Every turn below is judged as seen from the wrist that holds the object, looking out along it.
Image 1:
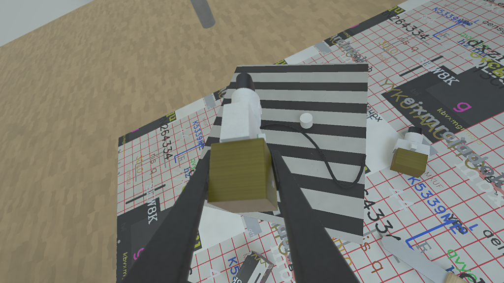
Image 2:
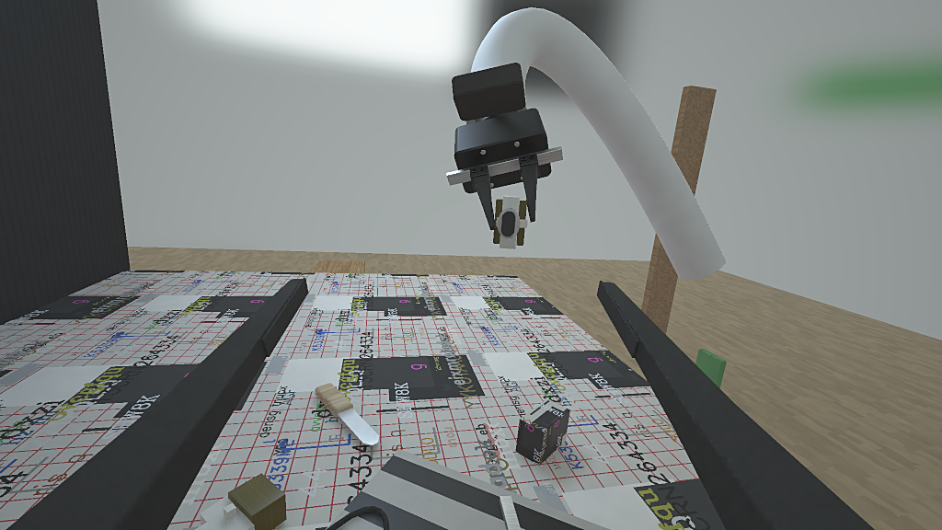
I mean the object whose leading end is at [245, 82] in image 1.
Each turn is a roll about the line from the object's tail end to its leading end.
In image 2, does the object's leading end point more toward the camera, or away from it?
toward

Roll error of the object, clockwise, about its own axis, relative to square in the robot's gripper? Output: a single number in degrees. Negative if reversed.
-15.7

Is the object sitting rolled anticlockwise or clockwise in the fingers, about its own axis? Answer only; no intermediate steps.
anticlockwise
